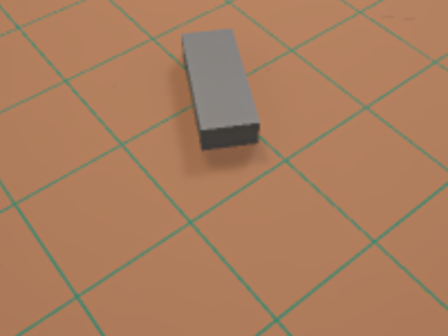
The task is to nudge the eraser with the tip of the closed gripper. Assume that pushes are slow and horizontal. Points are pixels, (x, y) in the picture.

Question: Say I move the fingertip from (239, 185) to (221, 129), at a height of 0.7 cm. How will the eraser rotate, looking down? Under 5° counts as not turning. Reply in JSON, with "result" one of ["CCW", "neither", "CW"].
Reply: {"result": "neither"}
